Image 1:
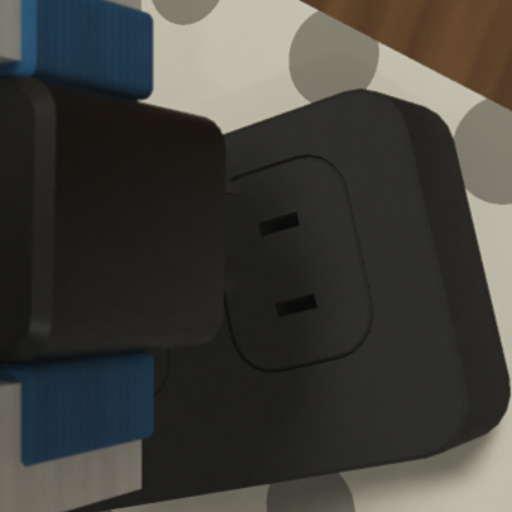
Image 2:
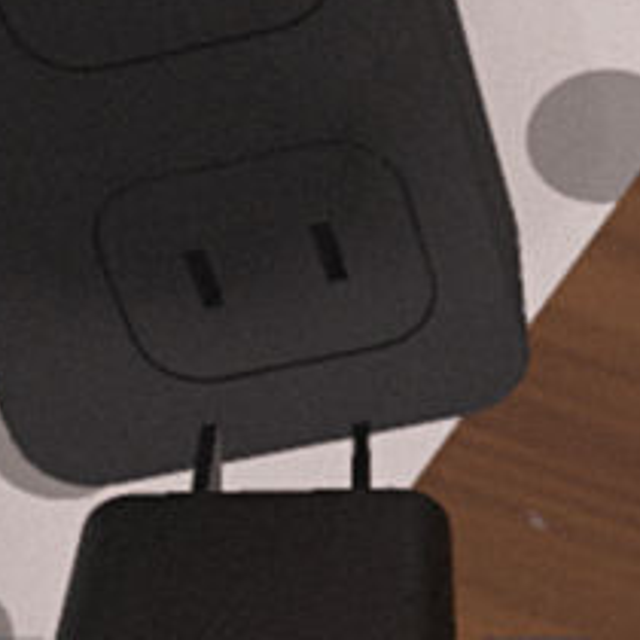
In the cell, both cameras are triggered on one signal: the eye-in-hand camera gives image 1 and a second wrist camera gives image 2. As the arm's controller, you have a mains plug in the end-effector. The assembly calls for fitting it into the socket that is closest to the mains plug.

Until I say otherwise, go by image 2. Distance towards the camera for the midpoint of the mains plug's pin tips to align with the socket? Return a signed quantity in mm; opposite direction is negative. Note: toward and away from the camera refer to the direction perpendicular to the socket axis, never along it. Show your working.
Image 2: leading end at [287, 449], socket at [266, 265]
Image 1: leading end at [221, 236], socket at [287, 264]
Let g be the gap along the axis, d the offset away from image 2's camera, and s the offset to the right in image 2
s ≈ 4.2 mm
In image 2 it looks 14.7 mm out along the axis: 0.6 g + 0.8 d - 0.02 s = 14.7
In image 1 it looks 8.8 mm out along the axis: 0.49 g - 0.86 d - 0.15 s = 8.8
Solving: g = 22.3 mm, d = 1.7 mm
Final answer: 1.7
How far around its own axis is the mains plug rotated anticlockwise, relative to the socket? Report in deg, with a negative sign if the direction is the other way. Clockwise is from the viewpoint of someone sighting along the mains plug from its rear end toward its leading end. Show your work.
Across its leading end, its midline runs from [203, 450] to [371, 447]
Matched to the socket, that would run from [207, 466] to [368, 431]
So it's rolled about 14° clockwise
Final answer: -14
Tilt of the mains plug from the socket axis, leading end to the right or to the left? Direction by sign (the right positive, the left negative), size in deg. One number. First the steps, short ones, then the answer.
Leading end at [287, 449]
10 mm back along its center line: [279, 539]
If it were straight, that would be at [276, 540]
The difference has a component of 2.3 px to the right
At about 12.69 px/mm, that's 2.3 / 12.69 = 0.2 mm
Its rear end leans asin(0.2 / 10) = 1° that way, so its leading end points to the left
Final answer: -1
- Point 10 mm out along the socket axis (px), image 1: [253, 265]
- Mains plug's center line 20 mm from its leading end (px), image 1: [126, 230]
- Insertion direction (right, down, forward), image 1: [0.50, 0.01, 0.87]
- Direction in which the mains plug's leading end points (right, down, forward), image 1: [0.51, 0.03, 0.86]
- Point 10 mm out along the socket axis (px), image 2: [255, 332]
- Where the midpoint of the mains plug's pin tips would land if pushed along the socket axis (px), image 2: [306, 285]
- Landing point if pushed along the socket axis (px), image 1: [301, 239]
